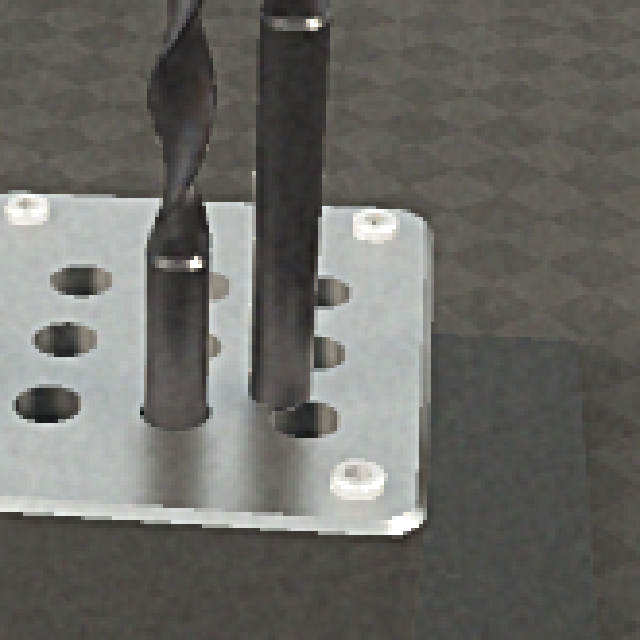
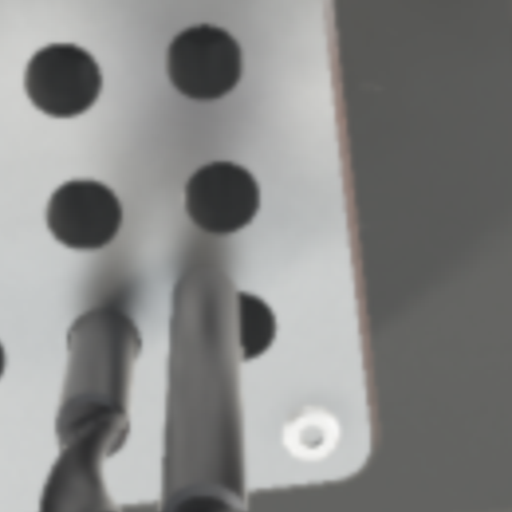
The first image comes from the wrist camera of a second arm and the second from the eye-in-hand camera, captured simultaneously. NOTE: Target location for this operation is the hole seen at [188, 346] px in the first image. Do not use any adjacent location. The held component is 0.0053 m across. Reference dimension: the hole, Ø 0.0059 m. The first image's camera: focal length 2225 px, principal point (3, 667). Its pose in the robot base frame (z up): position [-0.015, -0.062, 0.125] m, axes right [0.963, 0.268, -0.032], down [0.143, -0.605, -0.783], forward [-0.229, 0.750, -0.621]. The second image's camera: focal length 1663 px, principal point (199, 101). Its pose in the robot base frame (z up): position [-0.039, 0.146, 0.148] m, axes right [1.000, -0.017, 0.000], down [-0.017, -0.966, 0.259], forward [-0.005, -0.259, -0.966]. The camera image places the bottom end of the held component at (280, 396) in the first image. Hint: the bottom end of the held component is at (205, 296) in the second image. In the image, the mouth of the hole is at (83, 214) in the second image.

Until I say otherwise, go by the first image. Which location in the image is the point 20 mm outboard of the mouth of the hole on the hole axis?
(193, 131)
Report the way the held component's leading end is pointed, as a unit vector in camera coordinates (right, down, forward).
[0.05, 0.77, 0.64]
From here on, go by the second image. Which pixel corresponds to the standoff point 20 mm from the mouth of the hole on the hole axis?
(63, 314)
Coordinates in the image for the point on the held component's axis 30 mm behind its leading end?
(204, 494)
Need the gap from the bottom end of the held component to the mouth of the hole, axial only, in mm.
0.2 mm
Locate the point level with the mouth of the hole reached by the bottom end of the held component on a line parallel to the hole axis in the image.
(205, 295)
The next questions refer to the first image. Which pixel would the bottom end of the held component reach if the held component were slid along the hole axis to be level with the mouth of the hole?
(279, 398)
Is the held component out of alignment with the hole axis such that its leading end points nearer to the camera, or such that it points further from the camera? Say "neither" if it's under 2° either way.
neither
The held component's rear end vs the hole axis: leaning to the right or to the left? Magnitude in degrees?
Left, 0.7°
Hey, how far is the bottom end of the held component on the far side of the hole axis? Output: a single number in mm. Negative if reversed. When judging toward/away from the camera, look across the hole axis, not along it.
-8.3
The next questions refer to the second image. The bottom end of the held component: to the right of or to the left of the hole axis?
Right
